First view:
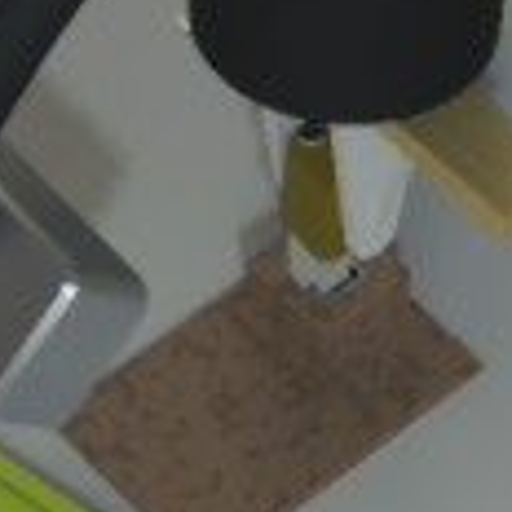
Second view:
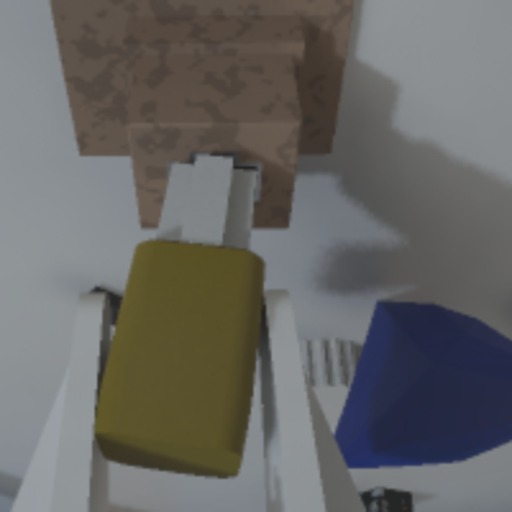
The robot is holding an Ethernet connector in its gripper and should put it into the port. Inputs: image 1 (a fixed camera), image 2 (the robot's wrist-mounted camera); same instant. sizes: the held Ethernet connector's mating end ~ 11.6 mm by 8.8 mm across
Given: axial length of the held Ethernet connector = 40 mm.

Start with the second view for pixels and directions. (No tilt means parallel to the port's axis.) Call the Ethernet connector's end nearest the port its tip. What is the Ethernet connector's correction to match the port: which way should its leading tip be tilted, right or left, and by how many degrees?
Left, 6.9 degrees
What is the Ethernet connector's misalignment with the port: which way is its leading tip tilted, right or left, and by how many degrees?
Right, 6.9 degrees
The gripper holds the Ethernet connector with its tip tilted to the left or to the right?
The tip is tilted to the right.
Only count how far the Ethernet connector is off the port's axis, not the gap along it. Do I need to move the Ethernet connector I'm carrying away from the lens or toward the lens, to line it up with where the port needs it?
I need to move it away from the lens.
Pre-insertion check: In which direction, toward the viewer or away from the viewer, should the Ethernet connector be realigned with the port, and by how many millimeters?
Away from the viewer, 3.0 mm
